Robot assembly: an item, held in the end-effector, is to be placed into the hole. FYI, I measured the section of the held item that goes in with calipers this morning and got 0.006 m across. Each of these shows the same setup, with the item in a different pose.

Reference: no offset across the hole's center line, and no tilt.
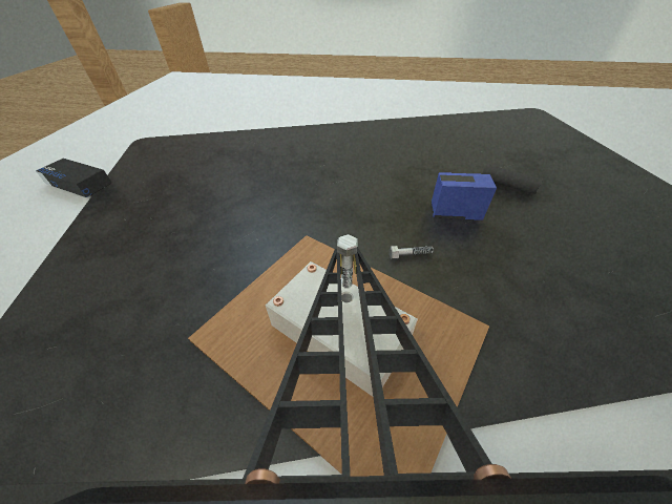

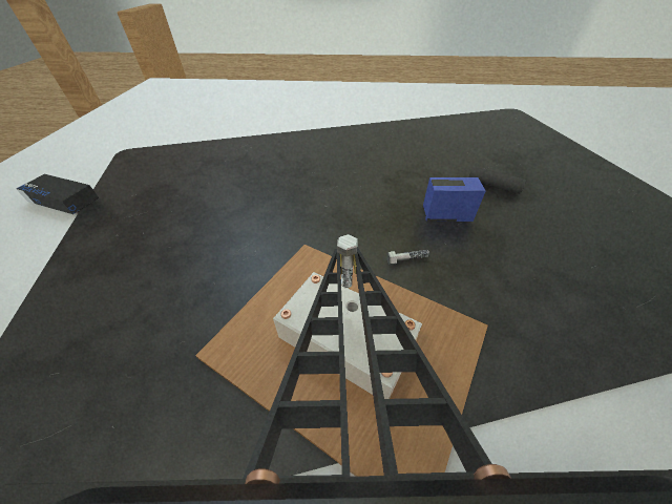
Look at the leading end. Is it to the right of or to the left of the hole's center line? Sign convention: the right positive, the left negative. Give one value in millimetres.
-4
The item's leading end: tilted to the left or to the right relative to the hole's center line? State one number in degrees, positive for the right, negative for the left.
0
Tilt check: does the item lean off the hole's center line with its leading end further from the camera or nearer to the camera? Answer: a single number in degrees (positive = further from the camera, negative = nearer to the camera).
0

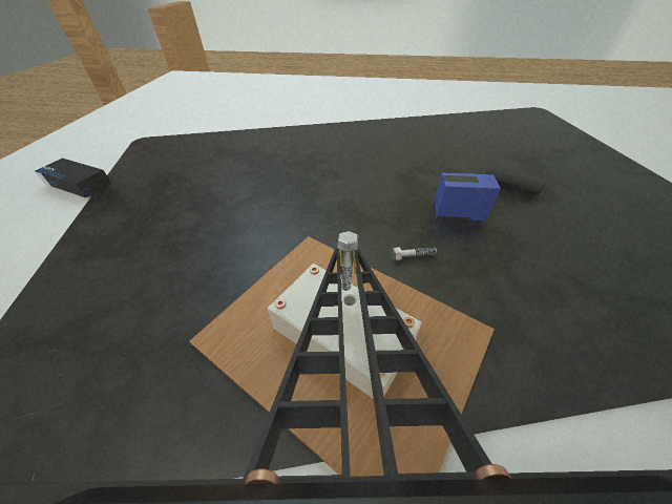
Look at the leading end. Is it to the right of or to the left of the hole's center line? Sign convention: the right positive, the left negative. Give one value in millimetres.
-2
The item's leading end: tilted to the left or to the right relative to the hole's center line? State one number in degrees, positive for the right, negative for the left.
-2
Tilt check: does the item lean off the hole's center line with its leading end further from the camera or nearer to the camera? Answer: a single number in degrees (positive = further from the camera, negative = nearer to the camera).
-9

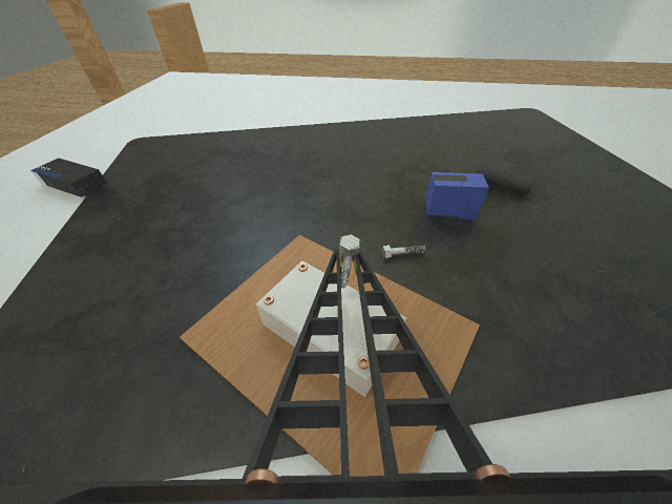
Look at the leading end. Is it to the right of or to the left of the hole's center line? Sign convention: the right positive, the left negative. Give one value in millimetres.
3
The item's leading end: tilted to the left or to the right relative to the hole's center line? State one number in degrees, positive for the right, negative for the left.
-7
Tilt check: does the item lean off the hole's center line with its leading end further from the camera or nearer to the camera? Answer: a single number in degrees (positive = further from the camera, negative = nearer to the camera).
0

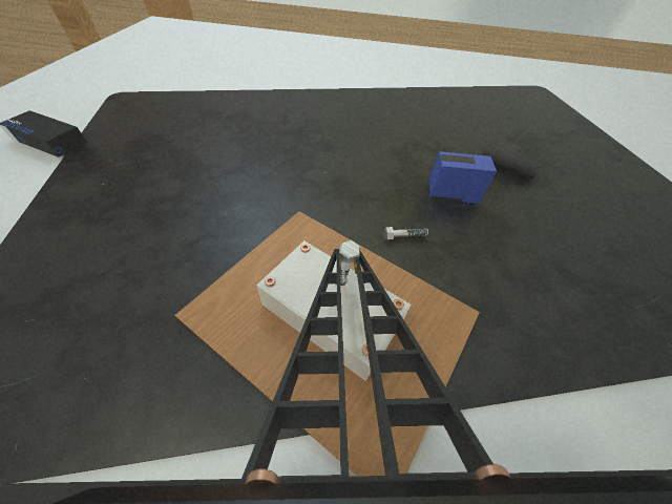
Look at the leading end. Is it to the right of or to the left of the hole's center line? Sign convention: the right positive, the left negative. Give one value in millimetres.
0
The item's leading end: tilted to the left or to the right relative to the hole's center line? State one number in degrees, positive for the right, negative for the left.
-5
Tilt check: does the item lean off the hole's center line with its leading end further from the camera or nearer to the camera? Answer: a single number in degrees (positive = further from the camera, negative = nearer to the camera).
7

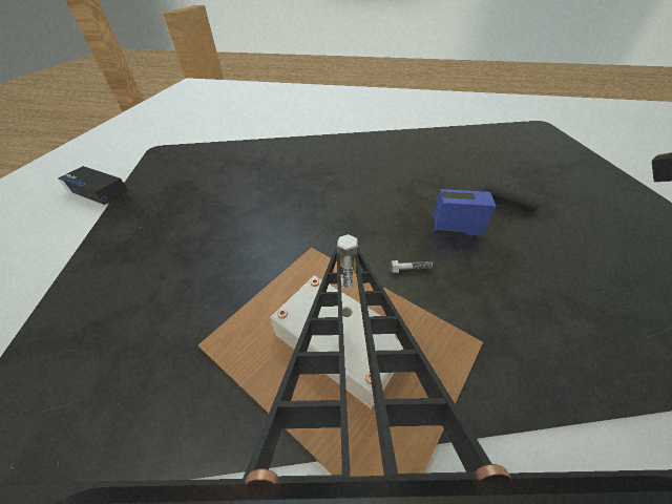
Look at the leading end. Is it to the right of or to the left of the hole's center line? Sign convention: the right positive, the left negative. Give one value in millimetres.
0
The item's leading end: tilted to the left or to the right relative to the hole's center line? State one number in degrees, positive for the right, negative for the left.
0
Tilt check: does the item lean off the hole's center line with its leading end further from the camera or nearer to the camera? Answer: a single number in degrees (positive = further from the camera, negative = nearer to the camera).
0

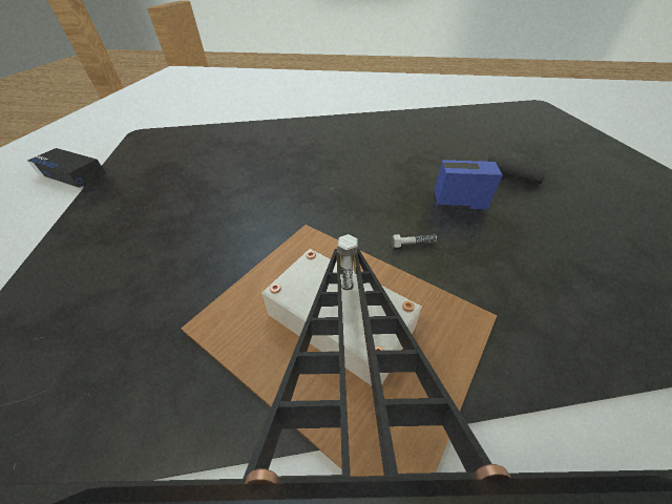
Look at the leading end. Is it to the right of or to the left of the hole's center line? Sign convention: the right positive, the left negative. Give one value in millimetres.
0
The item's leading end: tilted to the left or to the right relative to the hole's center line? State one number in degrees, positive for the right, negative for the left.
0
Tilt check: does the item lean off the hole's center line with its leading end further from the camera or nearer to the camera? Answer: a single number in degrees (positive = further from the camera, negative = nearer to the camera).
0
